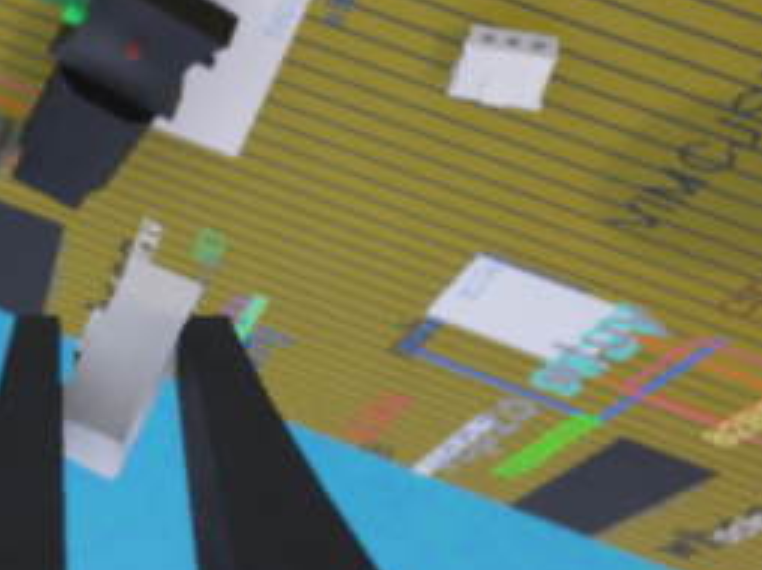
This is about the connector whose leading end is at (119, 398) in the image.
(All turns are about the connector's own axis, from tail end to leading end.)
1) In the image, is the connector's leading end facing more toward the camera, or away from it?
Away
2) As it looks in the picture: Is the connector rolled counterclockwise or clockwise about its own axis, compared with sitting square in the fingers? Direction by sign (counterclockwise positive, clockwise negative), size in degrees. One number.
-27
